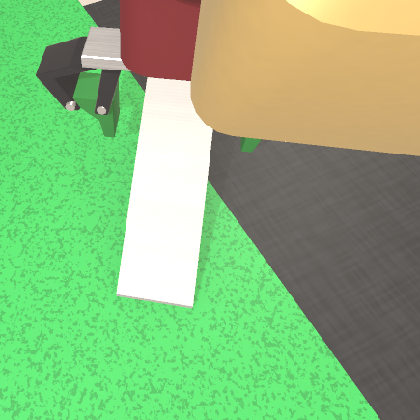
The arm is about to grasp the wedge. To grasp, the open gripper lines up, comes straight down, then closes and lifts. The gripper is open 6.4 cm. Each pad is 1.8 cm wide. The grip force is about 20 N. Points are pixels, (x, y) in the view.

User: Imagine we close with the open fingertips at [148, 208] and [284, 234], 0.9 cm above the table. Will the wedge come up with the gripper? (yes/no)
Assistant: no
